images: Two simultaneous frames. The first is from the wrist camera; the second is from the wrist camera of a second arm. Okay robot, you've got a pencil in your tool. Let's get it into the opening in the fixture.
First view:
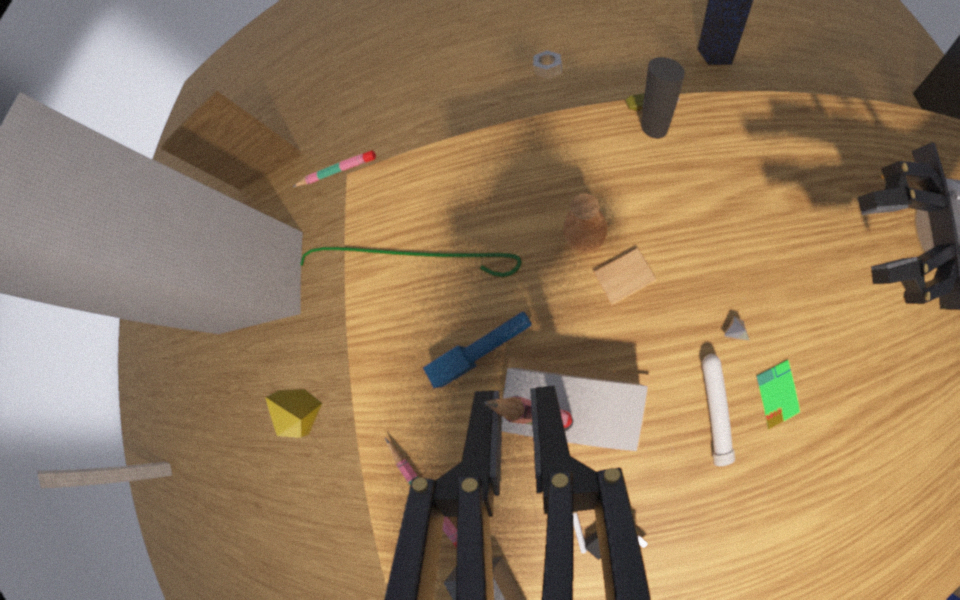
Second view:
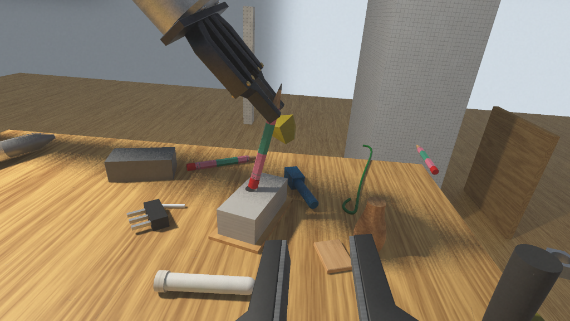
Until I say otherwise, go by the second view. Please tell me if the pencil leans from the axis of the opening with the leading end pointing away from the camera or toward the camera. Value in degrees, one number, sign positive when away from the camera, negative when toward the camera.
-6
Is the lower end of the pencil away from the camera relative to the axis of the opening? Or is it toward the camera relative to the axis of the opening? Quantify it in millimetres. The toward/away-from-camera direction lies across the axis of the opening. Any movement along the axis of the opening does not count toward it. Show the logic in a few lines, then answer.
Leading end at (252, 187), opening at (251, 188)
Gap along the axis ≈ 2.5 mm
Pushed straight in, it lands at (252, 189)
Its miss has a component of 0.8 px toward the camera
Scale that way ≈ 0.48 px/mm
Offset = 0.8 / 0.48 = 1.7 mm
Answer: toward, 1.7 mm
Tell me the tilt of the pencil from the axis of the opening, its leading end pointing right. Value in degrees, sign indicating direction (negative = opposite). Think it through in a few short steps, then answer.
Leading end at (252, 187)
50 mm back along its center line: (264, 144)
If it were straight, that would be at (253, 144)
The difference has a component of 11.7 px right
At about 0.99 px/mm, that's 11.7 / 0.99 = 11.8 mm
Its back end leans asin(11.8 / 50) = 14° that way, so its leading end points left
Answer: -14
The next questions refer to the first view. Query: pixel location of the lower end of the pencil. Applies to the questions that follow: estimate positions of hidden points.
(564, 419)
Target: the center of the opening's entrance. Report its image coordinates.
(562, 421)
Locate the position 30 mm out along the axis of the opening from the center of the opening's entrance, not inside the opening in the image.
(559, 430)
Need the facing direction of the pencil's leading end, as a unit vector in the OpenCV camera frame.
[0.42, 0.34, 0.84]
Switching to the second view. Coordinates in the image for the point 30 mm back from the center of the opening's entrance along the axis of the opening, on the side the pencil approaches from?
(251, 163)
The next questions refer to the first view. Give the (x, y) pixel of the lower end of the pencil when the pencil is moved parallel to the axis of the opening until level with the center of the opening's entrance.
(564, 418)
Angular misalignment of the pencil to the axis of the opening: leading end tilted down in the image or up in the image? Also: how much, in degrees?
down, 11°
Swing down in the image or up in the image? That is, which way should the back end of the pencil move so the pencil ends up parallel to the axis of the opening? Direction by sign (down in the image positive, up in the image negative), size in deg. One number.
+11
